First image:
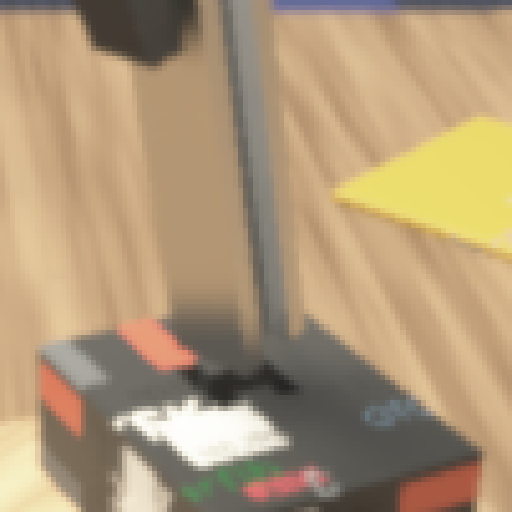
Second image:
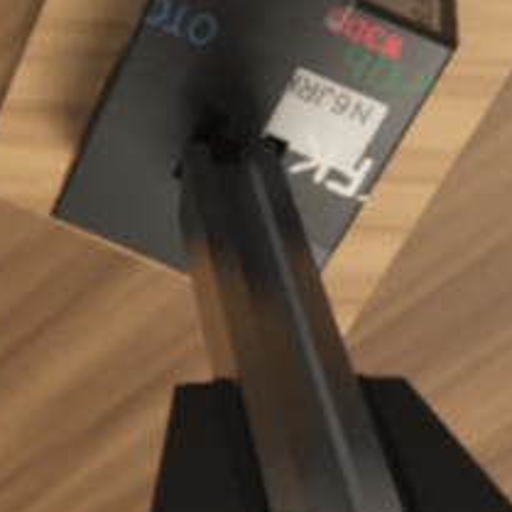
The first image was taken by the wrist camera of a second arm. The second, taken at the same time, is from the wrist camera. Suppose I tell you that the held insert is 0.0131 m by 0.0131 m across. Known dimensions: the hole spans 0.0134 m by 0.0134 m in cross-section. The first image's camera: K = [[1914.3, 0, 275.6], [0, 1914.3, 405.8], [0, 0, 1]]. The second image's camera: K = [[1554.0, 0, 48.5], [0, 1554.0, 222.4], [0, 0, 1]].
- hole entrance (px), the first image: [238, 380]
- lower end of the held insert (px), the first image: [240, 336]
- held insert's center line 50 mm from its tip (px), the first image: [198, 19]
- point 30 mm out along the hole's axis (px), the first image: [248, 184]
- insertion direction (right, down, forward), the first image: [-0.06, 0.87, 0.49]
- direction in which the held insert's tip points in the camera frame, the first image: [0.09, 0.76, 0.64]
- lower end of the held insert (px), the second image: [225, 182]
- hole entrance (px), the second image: [230, 159]
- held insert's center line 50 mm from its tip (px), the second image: [286, 398]
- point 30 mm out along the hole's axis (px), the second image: [208, 269]
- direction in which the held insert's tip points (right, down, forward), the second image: [-0.05, -0.53, 0.85]
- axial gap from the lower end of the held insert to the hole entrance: 6.9 mm
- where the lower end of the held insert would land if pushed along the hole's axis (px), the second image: [230, 159]
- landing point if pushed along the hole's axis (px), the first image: [238, 380]

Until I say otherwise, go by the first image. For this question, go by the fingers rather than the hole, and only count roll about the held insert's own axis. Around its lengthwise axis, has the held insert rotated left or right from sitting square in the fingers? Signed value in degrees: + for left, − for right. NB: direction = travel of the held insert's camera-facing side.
0

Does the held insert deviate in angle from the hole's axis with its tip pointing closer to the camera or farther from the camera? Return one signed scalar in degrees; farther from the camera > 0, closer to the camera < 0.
11

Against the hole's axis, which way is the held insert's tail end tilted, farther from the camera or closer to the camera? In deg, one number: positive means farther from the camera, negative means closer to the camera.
-11

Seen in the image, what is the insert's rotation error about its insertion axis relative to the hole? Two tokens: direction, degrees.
anticlockwise 21

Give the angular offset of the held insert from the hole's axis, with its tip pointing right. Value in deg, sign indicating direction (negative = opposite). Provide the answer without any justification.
8

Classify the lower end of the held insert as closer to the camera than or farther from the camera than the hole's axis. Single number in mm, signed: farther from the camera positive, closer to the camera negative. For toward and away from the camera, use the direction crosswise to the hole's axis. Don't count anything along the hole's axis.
0.0
